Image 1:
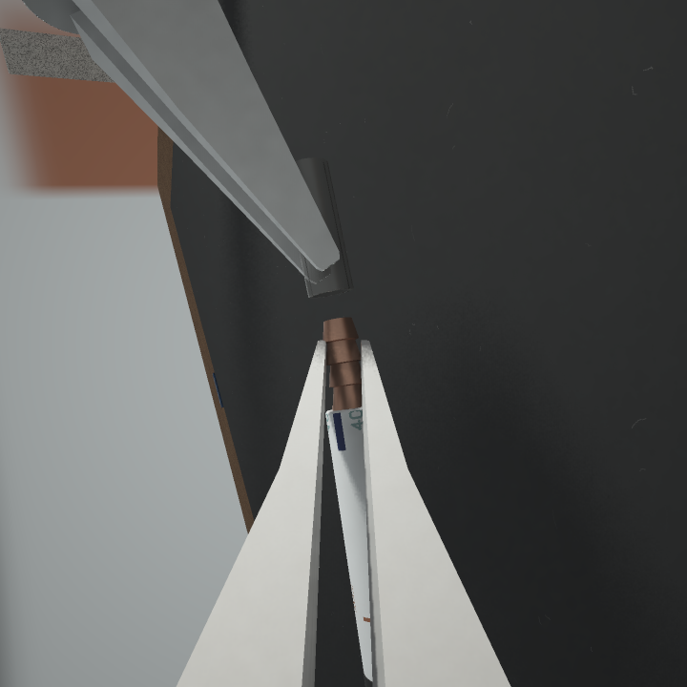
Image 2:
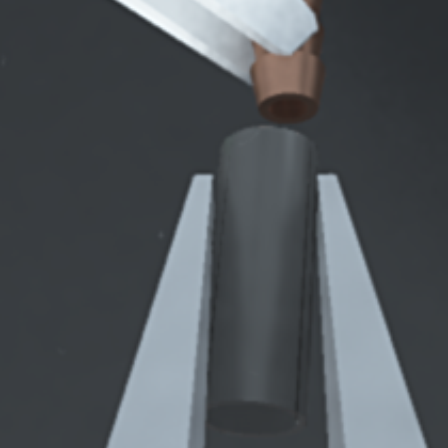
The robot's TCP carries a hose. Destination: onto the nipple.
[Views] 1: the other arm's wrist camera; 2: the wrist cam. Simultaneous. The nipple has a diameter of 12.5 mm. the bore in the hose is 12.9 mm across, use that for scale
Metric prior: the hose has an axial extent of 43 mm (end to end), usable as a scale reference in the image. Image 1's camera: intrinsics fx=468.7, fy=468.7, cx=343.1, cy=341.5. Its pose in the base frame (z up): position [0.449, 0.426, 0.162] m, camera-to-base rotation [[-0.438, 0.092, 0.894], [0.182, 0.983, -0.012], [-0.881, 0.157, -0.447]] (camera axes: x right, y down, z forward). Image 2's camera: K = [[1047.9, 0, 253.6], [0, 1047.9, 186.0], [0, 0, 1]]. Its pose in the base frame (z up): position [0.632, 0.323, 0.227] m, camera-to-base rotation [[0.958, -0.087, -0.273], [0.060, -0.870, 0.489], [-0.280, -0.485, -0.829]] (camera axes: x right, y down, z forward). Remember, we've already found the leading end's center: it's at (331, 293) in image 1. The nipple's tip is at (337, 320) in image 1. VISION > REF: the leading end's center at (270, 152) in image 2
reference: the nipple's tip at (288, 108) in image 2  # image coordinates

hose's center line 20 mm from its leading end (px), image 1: (319, 235)
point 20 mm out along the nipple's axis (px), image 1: (329, 263)
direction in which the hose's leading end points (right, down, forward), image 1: [0.20, 0.98, 0.00]
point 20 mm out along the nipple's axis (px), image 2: (290, 220)
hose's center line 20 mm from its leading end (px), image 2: (261, 267)
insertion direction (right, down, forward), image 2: [0.00, -0.89, 0.45]
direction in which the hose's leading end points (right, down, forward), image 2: [0.07, -0.86, 0.51]
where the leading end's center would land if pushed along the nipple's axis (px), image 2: (270, 104)
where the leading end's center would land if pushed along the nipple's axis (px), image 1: (335, 319)
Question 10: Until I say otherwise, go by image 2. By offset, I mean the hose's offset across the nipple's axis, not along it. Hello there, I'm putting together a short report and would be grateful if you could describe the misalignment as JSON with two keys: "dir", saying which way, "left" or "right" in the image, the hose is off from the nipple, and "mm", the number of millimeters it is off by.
{"dir": "left", "mm": 2.9}
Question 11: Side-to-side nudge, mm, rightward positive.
2.9 mm
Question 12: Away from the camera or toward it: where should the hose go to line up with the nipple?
Away from it
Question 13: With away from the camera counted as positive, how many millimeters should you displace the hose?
1.4 mm
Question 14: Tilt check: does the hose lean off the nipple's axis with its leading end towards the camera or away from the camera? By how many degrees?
4° away
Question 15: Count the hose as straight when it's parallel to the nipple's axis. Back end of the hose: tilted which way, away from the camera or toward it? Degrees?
Toward the camera, 4°
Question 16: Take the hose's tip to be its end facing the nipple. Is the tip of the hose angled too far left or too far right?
Too far right
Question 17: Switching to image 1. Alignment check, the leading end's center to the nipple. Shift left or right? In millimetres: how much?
0.8 mm right
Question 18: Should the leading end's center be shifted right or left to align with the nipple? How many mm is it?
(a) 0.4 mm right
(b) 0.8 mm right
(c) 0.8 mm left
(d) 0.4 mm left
b
